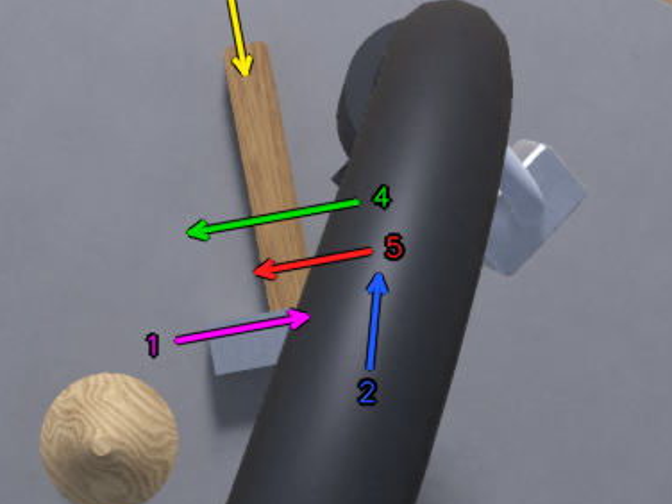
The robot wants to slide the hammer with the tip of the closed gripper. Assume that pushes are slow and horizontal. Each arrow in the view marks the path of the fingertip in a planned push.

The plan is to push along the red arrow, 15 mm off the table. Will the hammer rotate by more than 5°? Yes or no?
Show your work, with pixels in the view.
The push goes from [369, 251] to [257, 272].
In the view, it goes mostly left.
The center of mass is at [289, 321].
The push's line passes above the center of mass.
Pushing left, above the center of mass, turns it counterclockwise.
Answer: Yes
